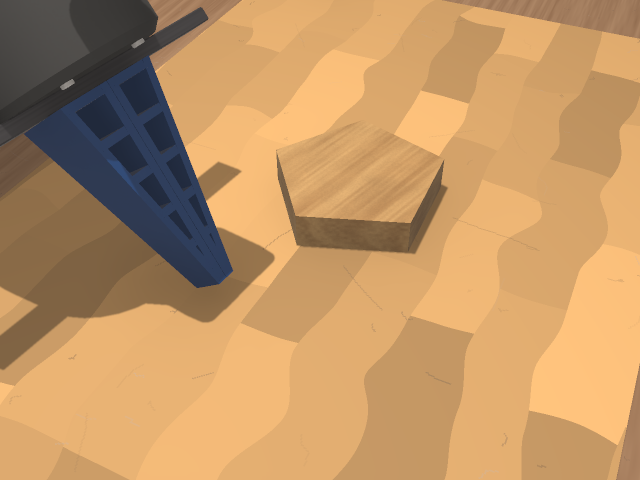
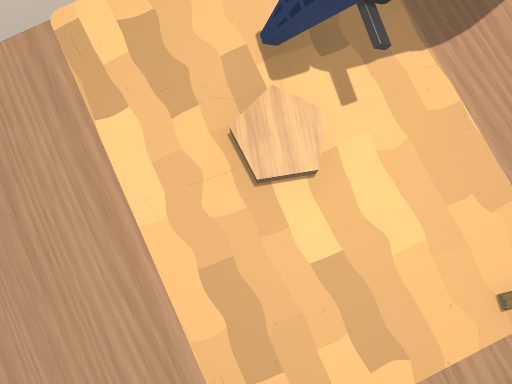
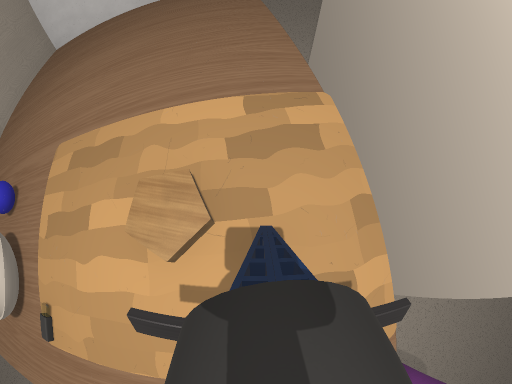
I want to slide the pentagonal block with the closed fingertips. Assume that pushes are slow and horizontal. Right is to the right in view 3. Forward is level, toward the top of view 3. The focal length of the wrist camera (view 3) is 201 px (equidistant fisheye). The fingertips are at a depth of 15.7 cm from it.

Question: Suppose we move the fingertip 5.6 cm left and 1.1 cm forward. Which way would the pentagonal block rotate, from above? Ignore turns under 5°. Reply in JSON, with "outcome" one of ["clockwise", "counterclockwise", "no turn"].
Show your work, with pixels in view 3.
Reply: The push goes from (265, 234) to (197, 219).
In view 3, it goes mostly left.
The center of mass is at (167, 213).
The push's line passes through the center of mass.
Pushing left, through the center of mass, slides it with almost no turn.
Answer: {"outcome": "no turn"}

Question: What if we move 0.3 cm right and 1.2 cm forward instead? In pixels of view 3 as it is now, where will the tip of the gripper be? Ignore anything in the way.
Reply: (269, 220)

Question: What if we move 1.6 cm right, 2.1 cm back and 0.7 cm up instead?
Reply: (288, 261)

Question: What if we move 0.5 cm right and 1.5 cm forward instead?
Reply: (272, 216)
